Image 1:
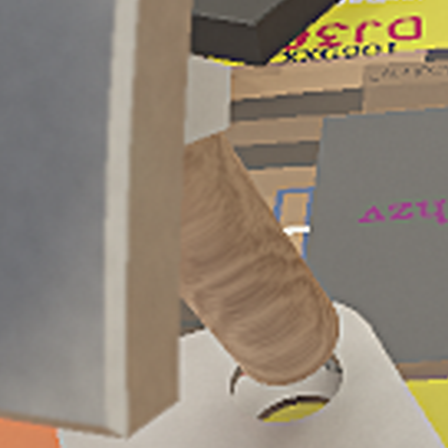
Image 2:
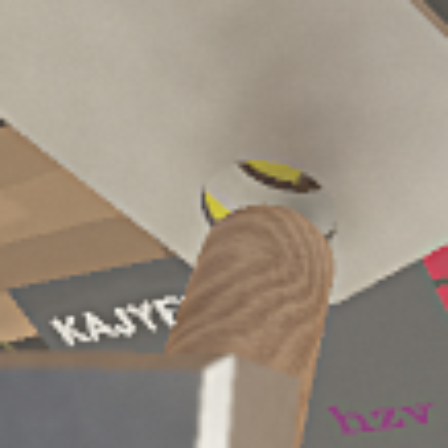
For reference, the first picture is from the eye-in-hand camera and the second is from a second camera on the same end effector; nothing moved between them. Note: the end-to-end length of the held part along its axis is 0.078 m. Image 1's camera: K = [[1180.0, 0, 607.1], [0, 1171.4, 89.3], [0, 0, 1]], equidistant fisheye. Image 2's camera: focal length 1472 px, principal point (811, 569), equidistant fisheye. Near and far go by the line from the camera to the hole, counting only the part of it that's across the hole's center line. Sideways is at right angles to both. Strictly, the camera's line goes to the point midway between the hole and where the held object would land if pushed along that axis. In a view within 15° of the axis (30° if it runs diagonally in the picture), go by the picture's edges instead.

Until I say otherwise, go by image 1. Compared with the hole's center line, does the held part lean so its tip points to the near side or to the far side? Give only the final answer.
Far side

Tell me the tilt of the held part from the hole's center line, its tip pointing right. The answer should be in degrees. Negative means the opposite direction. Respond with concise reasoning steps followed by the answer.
Tip at (286, 336)
30 mm back along its center line: (214, 237)
If it were straight, that would be at (252, 196)
The difference has a component of 46.3 px left
At about 6.44 px/mm, that's 46.3 / 6.44 = 7.2 mm
Its tail end leans asin(7.2 / 30) = 14° that way, so its tip points right
Answer: 14

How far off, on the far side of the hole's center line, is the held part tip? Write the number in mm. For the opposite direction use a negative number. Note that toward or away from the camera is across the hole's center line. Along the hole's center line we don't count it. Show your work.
Image 1: tip at (286, 336), hole at (285, 380)
Image 2: tip at (266, 266), hole at (268, 212)
Let g be the gap along the axis, d the offset away from image 1's camera, and s the offset to the right in image 1
s ≈ 2.1 mm
In image 1 it looks 7.2 mm out along the axis: 0.72 g + 0.69 d = 7.2
In image 2 it looks 2.0 mm across the axis (right is positive): 0.77 d - 0.64 s = 2.0
Solving: g = 5.8 mm, d = 4.3 mm
Answer: 4.3
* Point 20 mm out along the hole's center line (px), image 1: (262, 292)
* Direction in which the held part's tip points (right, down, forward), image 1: [0.16, 0.66, 0.74]
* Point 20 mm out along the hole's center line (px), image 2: (236, 319)
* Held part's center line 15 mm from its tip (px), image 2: (250, 322)
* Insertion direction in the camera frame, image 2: [-0.02, -0.85, 0.53]
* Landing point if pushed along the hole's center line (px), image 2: (275, 235)
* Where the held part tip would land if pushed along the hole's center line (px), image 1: (293, 360)

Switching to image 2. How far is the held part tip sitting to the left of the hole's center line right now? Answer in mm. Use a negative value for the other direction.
-1.9

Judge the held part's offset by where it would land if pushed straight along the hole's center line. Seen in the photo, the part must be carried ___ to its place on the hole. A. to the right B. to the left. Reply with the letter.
B
